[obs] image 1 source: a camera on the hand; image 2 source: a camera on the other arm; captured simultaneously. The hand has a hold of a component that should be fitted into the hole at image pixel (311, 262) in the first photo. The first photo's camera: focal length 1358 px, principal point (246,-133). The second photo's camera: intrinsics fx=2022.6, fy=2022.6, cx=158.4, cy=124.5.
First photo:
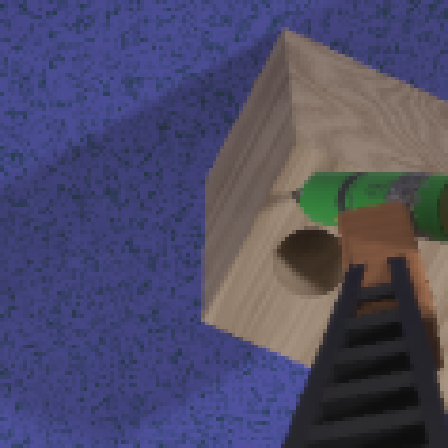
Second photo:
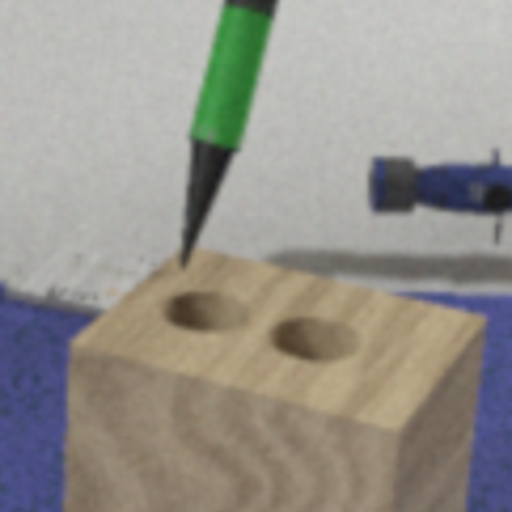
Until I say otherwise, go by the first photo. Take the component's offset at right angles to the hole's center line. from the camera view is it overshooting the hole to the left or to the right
to the left
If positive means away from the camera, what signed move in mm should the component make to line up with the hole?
+13.0 mm
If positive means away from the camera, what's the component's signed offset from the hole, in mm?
-13.0 mm
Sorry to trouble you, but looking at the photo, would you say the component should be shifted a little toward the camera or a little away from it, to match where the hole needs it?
away
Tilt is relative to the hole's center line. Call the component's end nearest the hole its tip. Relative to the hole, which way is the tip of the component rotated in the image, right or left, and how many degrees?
Left, 15 degrees
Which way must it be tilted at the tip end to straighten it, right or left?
right
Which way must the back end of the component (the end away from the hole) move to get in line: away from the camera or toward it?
Away from the camera
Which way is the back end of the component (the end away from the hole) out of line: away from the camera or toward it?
Toward it
